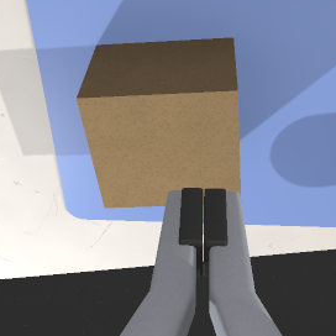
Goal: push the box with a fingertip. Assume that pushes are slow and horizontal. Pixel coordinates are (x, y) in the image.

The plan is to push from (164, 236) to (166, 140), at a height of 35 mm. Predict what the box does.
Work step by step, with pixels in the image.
In the image, it goes mostly up.
The center of mass is at (168, 123). Projected to the push's height, it's at (167, 134).
The push's line passes through the center of mass.
Pushing up, through the center of mass, slides it with almost no turn.
Answer: It slides along with almost no turn.
